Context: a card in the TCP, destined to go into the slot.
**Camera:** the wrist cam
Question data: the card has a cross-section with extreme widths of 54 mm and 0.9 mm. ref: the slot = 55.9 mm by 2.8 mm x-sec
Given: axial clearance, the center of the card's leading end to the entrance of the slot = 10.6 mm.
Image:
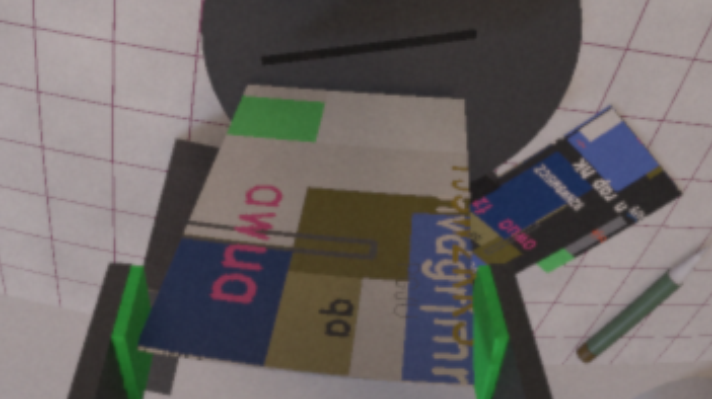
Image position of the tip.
[354, 93]
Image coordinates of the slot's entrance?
[368, 48]
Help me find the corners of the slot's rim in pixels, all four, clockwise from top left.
[260, 56], [476, 28], [476, 38], [262, 65]
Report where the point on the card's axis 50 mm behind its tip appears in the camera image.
[329, 227]
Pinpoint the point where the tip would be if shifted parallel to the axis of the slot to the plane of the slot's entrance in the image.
[355, 73]
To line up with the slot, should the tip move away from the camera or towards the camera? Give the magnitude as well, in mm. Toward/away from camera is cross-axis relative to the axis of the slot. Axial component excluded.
towards, 7 mm
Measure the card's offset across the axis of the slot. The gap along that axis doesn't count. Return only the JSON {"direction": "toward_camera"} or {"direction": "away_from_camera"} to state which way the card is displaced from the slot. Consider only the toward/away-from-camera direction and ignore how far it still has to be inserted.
{"direction": "away_from_camera"}
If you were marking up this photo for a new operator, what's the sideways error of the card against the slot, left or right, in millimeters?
Left, 3 mm
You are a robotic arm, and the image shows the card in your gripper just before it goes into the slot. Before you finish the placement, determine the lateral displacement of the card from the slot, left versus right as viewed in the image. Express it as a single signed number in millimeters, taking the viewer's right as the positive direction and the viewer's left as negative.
-3 mm
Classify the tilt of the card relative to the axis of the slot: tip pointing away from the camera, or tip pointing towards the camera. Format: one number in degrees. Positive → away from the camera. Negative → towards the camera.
-0.6
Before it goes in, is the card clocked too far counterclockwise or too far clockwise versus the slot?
clockwise
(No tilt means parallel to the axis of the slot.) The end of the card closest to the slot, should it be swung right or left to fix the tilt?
It should be swung left.
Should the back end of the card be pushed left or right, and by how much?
Right, 4.9°
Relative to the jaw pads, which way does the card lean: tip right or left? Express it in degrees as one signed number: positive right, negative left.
8.3
